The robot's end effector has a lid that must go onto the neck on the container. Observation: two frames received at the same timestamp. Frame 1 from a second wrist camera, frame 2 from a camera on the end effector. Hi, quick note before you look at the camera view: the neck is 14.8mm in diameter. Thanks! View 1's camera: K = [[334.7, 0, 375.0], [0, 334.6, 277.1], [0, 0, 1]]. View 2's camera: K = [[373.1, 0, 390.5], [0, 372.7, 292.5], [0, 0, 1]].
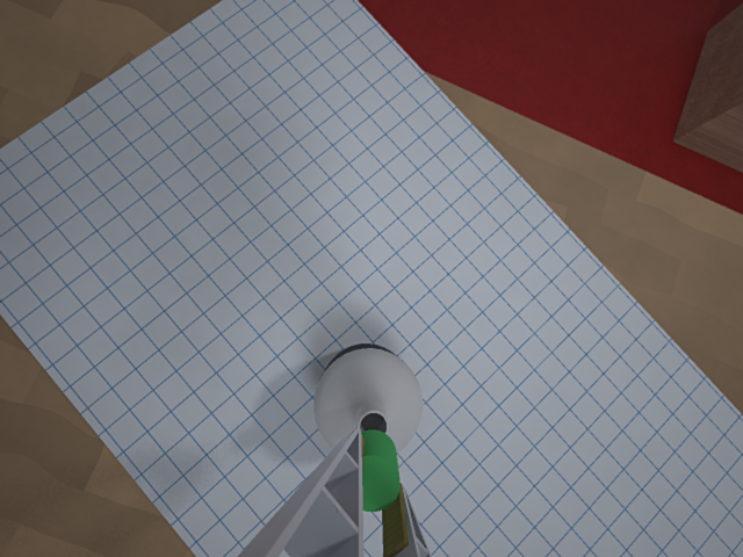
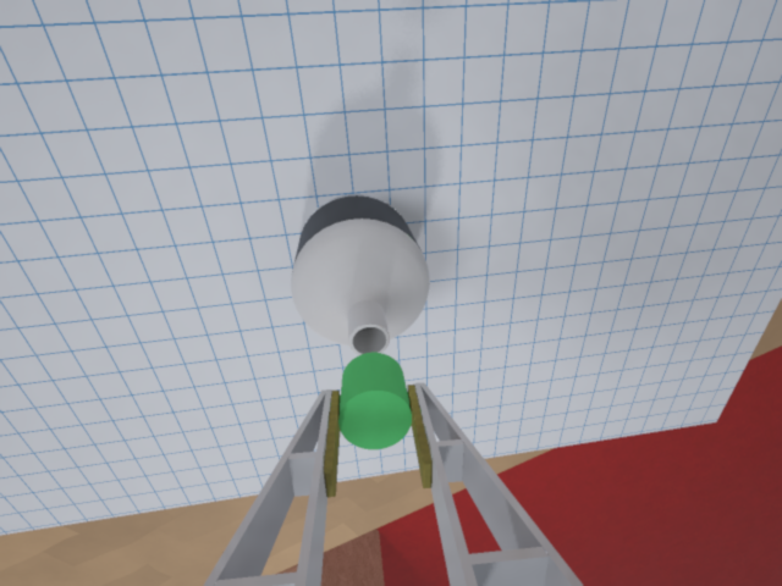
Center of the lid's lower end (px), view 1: [372, 453]
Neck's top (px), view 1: [373, 426]
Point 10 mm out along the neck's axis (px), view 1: [375, 434]
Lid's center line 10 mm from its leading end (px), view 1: [372, 468]
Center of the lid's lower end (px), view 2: [373, 378]
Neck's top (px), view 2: [369, 341]
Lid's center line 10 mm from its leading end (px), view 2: [374, 400]
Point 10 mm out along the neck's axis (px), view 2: [372, 358]
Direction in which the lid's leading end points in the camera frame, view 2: [-0.08, -0.36, 0.93]
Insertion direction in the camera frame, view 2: [-0.13, -0.48, 0.87]
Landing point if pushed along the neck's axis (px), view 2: [366, 334]
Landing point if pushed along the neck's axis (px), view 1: [369, 433]

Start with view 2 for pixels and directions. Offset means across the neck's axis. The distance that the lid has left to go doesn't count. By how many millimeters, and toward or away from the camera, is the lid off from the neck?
3.2 mm toward the camera.

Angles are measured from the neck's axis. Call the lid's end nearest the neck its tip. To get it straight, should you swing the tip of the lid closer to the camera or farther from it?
closer
